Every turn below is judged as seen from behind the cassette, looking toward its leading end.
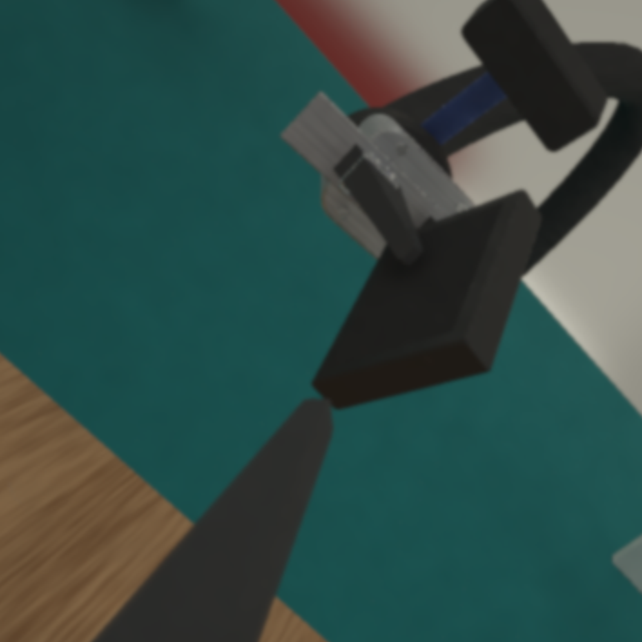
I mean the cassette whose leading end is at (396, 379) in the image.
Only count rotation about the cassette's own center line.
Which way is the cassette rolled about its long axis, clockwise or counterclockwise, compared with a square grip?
Counterclockwise
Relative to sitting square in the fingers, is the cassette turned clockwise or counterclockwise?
Counterclockwise
